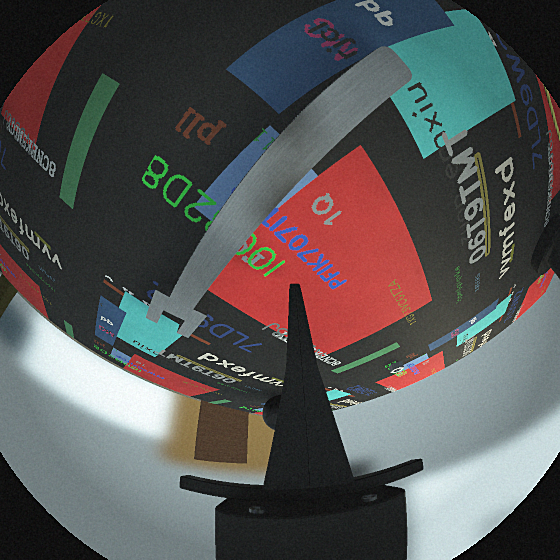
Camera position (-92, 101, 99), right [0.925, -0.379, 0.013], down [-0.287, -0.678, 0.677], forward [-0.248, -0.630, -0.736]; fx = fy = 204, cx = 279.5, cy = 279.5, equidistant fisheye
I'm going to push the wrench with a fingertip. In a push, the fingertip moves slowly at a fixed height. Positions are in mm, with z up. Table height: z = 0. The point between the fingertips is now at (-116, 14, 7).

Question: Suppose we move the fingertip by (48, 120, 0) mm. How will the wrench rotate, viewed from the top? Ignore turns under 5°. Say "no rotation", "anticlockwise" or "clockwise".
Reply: anticlockwise

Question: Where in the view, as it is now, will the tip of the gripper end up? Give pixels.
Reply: (301, 45)

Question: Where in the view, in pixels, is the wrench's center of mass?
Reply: (222, 239)

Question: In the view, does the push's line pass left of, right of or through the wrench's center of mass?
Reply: Right of it
